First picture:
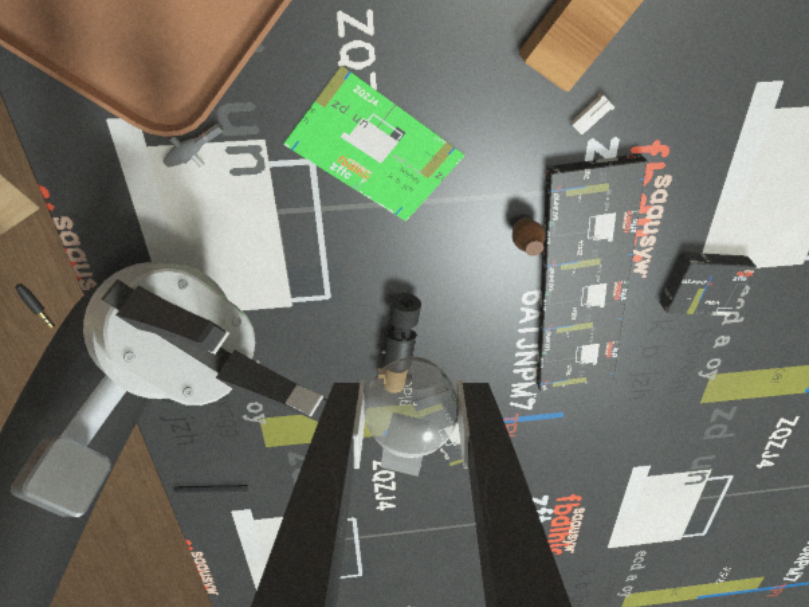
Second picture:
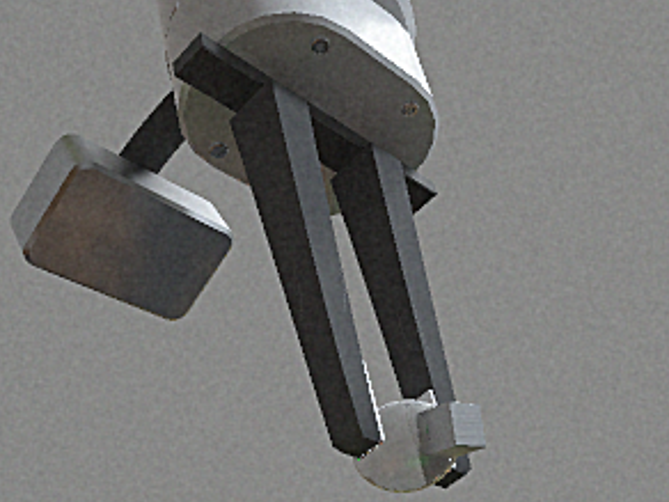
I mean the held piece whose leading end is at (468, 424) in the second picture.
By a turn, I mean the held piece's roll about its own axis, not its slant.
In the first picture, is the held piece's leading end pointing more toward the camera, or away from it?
Away
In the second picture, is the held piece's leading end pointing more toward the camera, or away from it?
Toward
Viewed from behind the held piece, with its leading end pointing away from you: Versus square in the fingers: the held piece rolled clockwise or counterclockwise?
Clockwise
